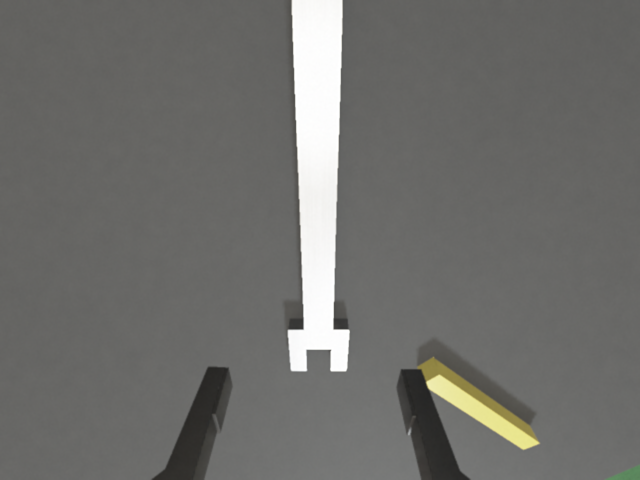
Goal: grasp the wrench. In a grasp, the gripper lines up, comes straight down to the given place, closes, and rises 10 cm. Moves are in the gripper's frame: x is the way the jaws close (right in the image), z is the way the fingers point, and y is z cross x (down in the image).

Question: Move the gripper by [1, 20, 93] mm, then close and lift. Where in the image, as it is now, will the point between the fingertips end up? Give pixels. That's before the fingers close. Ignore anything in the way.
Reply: [317, 271]

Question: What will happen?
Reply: It's held firmly, and lifts cleanly.

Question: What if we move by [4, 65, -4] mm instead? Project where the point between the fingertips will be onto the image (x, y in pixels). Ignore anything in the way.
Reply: [321, 466]

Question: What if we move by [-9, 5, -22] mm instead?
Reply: [286, 444]

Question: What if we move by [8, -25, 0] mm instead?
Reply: [339, 333]

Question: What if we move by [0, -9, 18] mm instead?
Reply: [315, 324]

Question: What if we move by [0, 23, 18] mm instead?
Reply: [314, 373]

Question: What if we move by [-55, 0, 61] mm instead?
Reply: [216, 276]

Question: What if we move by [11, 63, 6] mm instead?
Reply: [335, 443]
